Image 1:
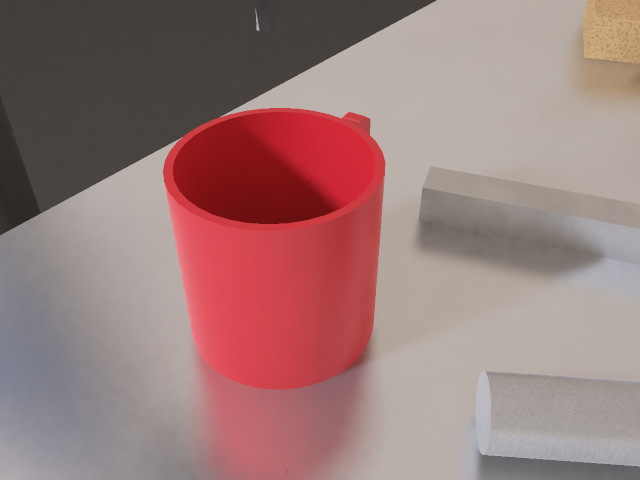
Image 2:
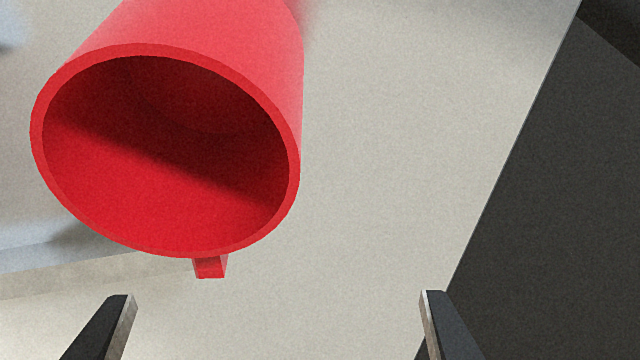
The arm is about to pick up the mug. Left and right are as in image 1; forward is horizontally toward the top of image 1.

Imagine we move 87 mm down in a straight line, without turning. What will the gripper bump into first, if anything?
Nothing
